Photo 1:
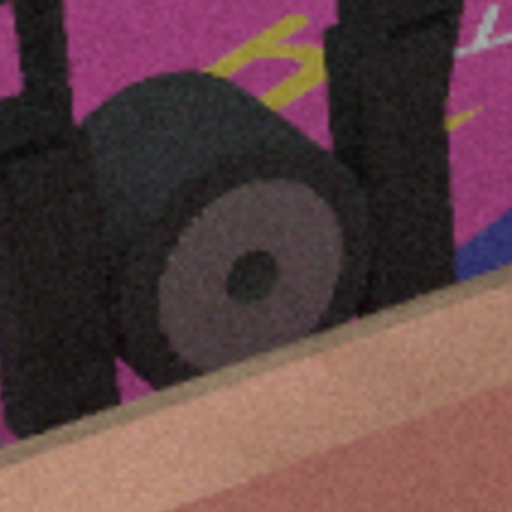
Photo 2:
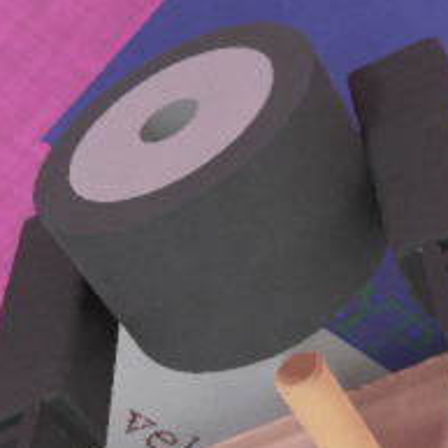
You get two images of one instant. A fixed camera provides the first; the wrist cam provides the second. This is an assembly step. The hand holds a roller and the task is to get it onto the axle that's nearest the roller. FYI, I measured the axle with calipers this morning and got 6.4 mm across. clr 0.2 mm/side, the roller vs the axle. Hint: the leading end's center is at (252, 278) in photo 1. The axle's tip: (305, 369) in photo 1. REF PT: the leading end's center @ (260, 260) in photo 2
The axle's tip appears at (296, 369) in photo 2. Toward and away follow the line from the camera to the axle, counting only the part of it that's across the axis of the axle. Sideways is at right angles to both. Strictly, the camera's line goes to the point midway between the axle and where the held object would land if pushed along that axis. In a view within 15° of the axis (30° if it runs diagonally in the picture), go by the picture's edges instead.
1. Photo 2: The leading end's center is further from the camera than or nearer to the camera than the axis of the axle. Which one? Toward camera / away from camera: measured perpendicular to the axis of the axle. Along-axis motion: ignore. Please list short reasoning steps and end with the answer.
Photo 2: leading end at (260, 260), axle at (296, 369)
Photo 1: leading end at (252, 278), axle at (305, 369)
Let g be the gap along the axis, d the offset away from photo 2's camera, and s the offset to the right in photo 2
s ≈ 3.5 mm
In photo 2 it looks 11.6 mm out along the axis: 0.76 g + 0.65 d - 0.01 s = 11.6
In photo 1 it looks 10.6 mm out along the axis: 0.68 g - 0.41 d - 0.61 s = 10.6
Solving: g = 17.3 mm, d = -2.3 mm
Final answer: Nearer
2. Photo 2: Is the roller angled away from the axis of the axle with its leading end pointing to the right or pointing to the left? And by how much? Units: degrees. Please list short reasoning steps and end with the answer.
Leading end at (260, 260)
20 mm back along its center line: (170, 122)
If it were straight, that would be at (170, 122)
The difference has a component of 0.0 px to the right
At about 10.0 px/mm, that's 0.0 / 10.0 = 0.0 mm
Its rear end leans asin(0.0 / 20) = 0° that way
Final answer: 0°
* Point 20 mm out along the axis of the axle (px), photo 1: (208, 289)
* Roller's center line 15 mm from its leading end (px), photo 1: (182, 222)
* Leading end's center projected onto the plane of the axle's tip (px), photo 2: (328, 363)
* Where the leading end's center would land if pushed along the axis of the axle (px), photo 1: (337, 347)
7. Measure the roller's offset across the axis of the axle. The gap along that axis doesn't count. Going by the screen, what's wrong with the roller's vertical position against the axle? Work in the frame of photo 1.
It's high
